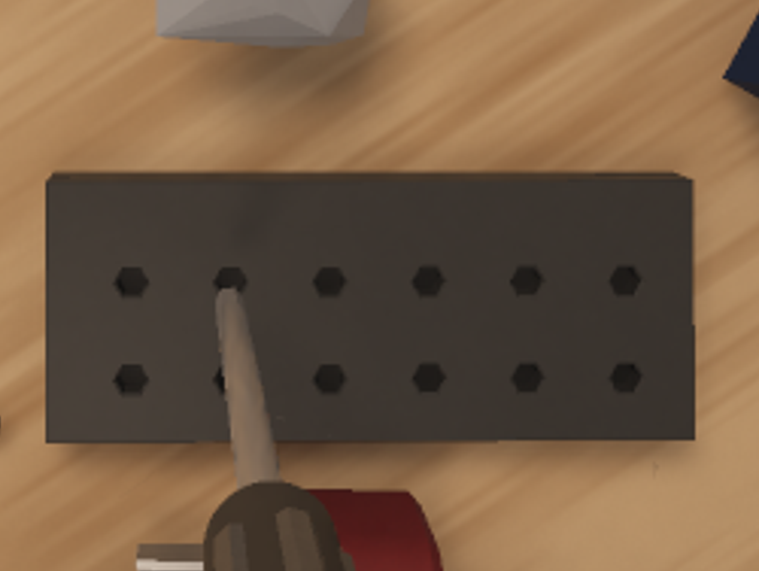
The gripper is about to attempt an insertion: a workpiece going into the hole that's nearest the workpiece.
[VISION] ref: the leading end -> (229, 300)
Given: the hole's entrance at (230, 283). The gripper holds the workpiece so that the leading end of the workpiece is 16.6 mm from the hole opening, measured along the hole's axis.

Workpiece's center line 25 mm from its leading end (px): (236, 346)
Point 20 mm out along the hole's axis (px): (233, 313)
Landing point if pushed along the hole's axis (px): (227, 276)

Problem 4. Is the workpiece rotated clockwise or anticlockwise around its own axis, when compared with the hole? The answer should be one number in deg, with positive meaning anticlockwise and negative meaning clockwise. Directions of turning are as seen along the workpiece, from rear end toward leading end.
+7

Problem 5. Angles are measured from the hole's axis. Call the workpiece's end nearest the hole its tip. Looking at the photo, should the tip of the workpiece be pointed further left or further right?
It should be pointed further right.

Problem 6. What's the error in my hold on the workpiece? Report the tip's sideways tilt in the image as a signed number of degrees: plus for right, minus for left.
-2°

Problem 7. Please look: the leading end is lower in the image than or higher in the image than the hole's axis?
Higher

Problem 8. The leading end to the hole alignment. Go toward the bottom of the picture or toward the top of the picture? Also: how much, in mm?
1.3 mm down
